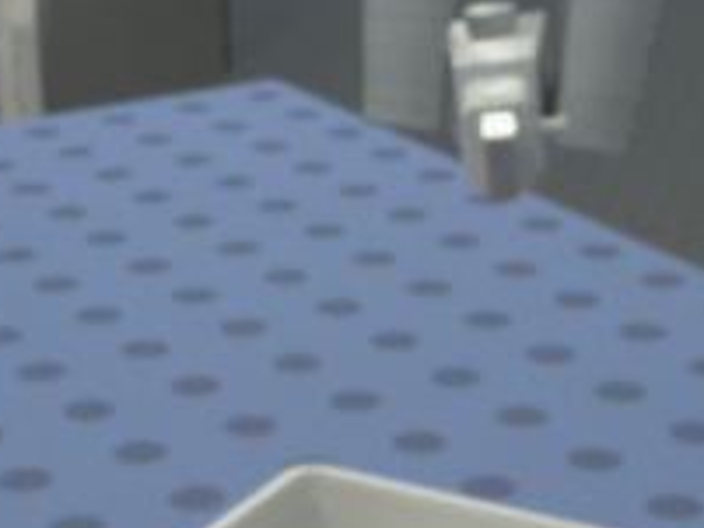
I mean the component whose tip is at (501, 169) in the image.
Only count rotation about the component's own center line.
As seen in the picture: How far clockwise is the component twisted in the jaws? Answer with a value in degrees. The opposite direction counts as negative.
-13.8
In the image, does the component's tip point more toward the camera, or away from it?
Toward
